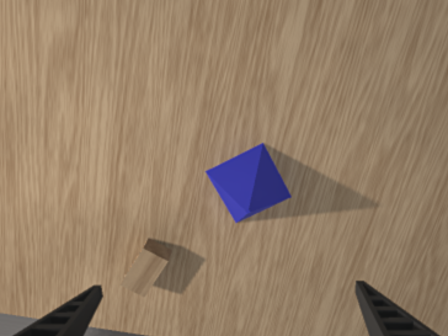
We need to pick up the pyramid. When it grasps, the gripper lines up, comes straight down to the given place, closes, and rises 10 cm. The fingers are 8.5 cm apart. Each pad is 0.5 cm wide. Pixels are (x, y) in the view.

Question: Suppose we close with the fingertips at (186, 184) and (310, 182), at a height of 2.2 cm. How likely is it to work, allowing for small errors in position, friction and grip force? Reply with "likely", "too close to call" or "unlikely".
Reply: too close to call
